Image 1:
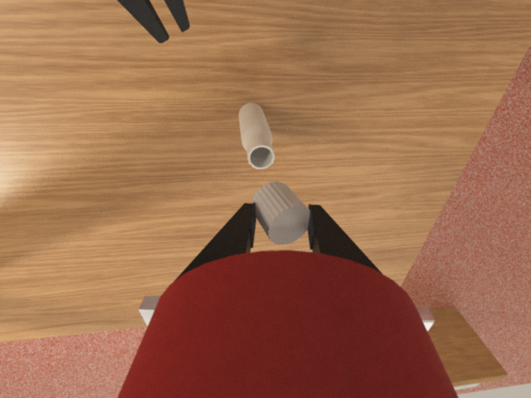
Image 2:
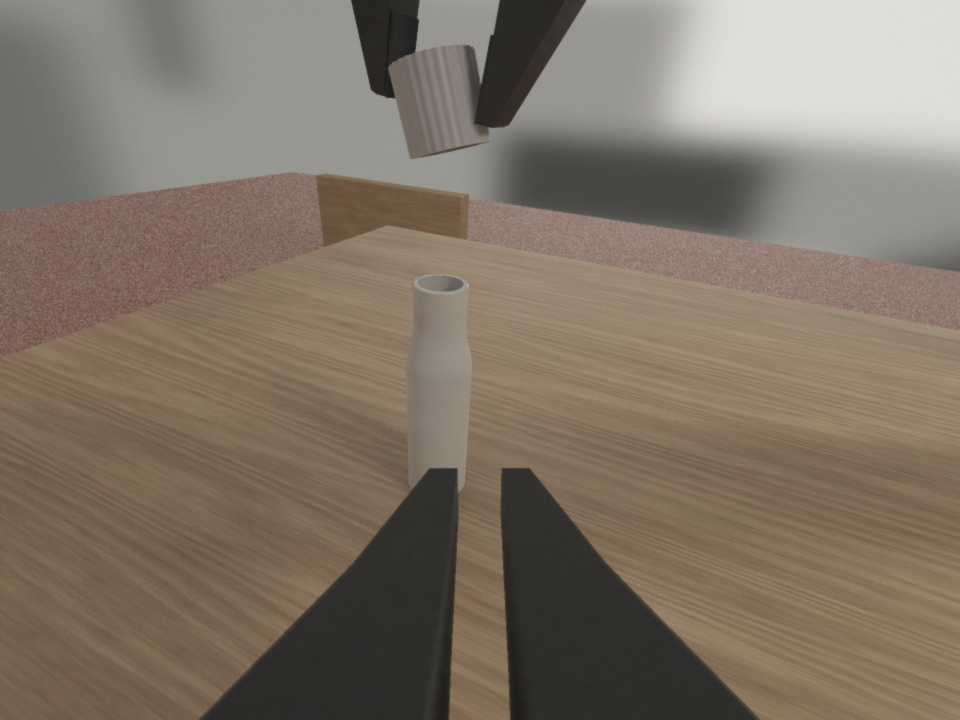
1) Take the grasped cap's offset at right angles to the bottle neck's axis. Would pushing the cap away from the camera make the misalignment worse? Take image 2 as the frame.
Yes
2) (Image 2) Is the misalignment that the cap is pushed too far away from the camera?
Yes
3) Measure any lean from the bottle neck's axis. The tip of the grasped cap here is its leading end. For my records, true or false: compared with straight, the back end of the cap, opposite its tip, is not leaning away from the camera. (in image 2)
False
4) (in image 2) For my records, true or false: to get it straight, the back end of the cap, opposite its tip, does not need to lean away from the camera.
True
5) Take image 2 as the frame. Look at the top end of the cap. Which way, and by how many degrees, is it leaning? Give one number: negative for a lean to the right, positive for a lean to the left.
+15°
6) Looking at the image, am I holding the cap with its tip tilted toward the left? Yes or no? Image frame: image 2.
No
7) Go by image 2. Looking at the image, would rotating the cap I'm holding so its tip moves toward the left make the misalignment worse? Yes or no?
No
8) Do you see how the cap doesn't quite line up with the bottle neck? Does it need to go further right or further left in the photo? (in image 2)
It needs to go further left.
